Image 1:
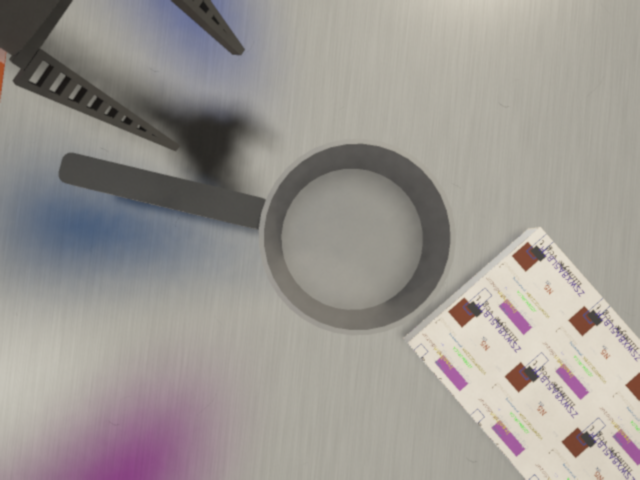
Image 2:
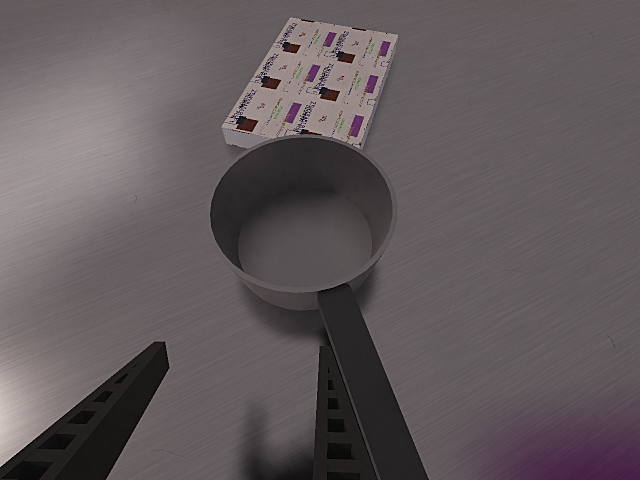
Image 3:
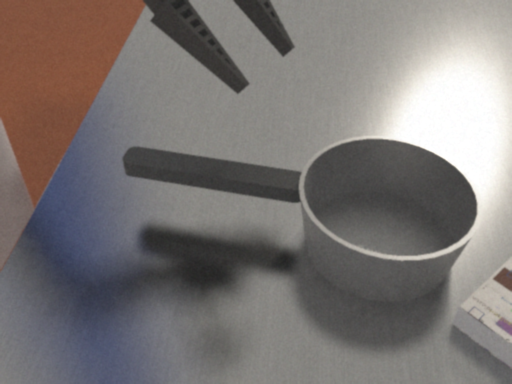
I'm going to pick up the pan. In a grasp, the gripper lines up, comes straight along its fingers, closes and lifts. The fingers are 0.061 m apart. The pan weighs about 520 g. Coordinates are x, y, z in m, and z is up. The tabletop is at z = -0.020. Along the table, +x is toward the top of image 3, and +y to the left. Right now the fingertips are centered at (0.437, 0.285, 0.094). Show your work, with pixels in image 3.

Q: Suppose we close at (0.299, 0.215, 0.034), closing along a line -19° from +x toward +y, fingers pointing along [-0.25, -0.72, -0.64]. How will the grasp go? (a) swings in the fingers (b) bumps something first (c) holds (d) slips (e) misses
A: Open fingertips: (363, 293) and (381, 226)
Their height above the table: 0.054 m
Way in: clear.
The fingers overlap it by 0.011 m from their tips.
Width at the pads: 0.005 m
Once gripped, the pads press on it about 5° from head-on.
Weight: about 520 g
Center of mass: (367, 220)
That's more twist than the pads can resist.
Answer: a
